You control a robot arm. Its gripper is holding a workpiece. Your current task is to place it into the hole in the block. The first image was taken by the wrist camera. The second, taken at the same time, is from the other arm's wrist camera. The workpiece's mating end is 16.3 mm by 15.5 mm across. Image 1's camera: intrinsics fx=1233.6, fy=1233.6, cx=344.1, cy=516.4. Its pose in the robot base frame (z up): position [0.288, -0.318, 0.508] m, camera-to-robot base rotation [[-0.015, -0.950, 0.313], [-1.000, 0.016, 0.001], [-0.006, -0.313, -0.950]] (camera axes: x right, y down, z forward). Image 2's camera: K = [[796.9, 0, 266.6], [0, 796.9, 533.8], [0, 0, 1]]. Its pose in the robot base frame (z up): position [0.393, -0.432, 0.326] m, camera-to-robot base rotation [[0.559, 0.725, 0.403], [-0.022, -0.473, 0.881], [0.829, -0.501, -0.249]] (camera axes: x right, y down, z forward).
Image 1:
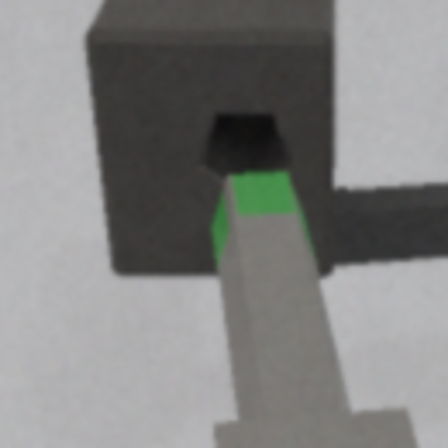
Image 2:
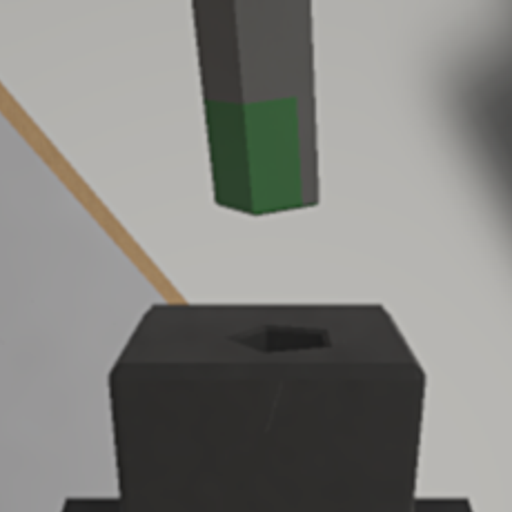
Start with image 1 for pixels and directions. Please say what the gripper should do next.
Tilt the workpiece's tail end 8° left and 4° toward the camera, pivoting on its tip. Shift the workpiece 3.4 mm left and 1.3 mm toward the camera. Then guide it straight in.
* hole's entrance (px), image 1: (246, 152)
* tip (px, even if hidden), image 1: (258, 209)
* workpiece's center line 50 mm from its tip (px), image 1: (290, 379)
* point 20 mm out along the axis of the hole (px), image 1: (240, 196)
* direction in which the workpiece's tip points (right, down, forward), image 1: [-0.14, -0.67, 0.73]
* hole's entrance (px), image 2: (282, 337)
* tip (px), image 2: (271, 201)
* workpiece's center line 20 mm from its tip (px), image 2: (260, 46)
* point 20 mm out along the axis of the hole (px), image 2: (283, 208)
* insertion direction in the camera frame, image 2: [0.00, 0.88, 0.47]
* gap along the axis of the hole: 21.2 mm
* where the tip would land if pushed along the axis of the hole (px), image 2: (271, 342)
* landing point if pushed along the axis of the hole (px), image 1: (263, 162)
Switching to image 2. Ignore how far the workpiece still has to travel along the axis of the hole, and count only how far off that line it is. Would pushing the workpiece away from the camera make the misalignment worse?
No
